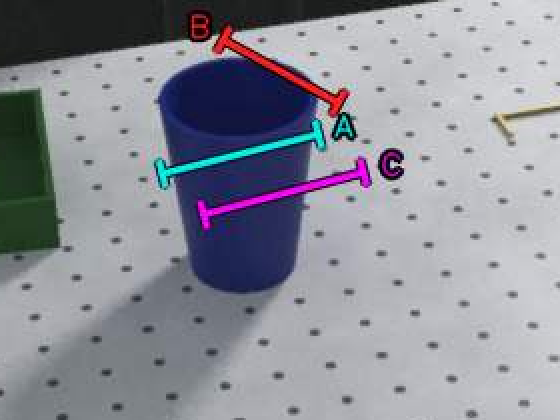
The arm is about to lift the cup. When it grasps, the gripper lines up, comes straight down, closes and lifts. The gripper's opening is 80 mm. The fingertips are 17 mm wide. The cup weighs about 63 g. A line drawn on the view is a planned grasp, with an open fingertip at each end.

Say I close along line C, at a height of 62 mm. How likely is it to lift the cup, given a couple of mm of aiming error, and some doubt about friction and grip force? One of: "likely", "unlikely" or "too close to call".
unlikely
